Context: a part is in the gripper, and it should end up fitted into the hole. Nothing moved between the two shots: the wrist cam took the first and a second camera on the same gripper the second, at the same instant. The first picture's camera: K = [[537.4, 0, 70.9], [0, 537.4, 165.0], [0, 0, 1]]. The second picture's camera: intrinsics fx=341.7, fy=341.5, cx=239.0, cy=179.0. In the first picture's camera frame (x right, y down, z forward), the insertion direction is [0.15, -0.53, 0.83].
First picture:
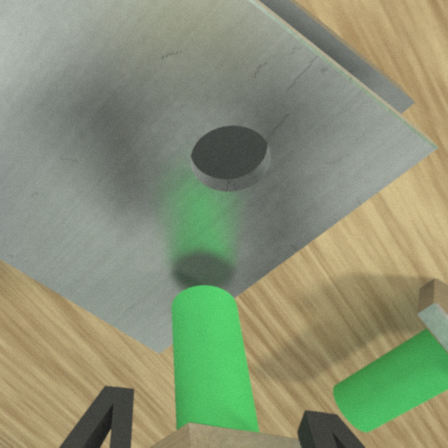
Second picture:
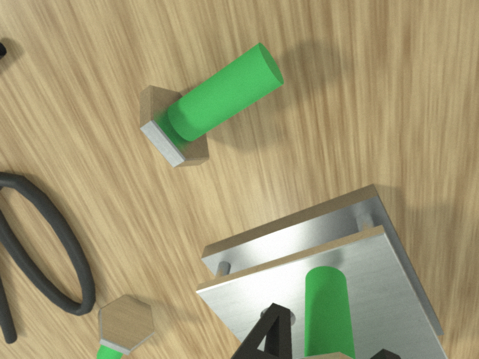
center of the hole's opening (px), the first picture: [230, 159]
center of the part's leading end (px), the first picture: [203, 308]
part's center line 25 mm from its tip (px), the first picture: [217, 436]
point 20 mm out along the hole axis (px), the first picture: [244, 238]
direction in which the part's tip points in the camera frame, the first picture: [0.13, -0.53, 0.84]
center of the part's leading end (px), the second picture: [325, 280]
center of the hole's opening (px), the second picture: [277, 317]
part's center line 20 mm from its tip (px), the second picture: [328, 341]
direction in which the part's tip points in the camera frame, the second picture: [0.17, -0.52, 0.84]
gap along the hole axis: 4.9 mm
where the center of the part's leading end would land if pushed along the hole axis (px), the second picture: [324, 268]
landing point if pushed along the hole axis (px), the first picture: [202, 289]
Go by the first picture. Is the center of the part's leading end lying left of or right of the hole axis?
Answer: left
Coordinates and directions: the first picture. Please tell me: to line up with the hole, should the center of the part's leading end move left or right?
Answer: right
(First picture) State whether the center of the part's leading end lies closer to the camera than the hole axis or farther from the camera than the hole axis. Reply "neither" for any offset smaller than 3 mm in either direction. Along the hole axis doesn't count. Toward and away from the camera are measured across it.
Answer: farther
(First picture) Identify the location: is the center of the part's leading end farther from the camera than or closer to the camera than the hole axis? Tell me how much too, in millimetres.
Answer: farther, 29.0 mm
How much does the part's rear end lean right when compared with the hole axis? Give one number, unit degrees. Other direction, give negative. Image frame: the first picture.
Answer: 1
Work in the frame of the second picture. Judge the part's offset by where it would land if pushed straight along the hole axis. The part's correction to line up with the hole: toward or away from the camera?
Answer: Away
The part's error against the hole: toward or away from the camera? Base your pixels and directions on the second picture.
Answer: Toward
